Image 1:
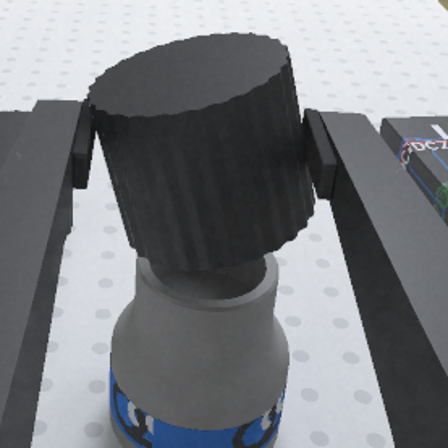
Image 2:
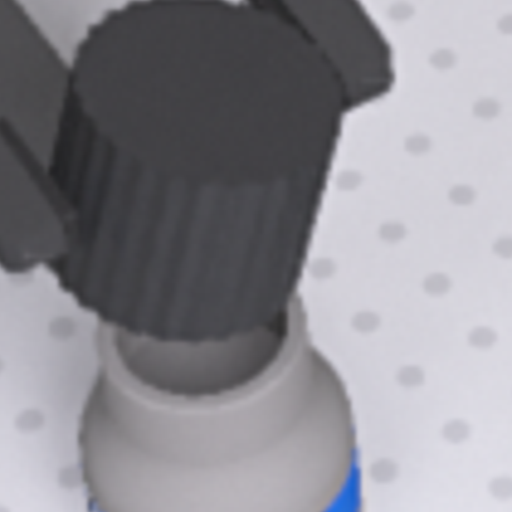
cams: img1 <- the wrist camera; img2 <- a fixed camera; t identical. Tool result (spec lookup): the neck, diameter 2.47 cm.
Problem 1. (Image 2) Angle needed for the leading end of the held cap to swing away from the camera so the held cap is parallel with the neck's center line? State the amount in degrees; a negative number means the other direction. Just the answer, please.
3
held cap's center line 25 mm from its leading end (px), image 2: (209, 89)
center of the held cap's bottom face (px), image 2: (170, 244)

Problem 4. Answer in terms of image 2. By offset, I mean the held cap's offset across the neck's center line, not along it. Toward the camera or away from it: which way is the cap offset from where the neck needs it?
Away

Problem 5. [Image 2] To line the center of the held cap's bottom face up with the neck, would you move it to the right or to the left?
right
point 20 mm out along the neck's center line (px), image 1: (216, 161)
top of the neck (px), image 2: (201, 327)
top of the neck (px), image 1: (207, 261)

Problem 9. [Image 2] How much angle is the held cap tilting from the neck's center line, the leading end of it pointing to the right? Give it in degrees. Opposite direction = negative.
-16

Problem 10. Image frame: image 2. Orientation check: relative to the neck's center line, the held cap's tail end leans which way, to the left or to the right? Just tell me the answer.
right
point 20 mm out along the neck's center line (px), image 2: (184, 216)
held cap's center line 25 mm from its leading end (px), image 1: (186, 72)
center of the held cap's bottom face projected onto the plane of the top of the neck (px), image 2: (180, 312)
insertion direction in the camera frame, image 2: [0.03, 0.66, 0.75]
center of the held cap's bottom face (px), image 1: (219, 213)
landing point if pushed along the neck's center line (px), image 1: (213, 273)

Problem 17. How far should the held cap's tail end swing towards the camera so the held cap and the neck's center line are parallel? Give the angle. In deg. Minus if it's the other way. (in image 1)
2

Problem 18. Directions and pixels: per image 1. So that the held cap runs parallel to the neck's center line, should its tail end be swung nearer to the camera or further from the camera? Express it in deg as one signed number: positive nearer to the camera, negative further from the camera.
2
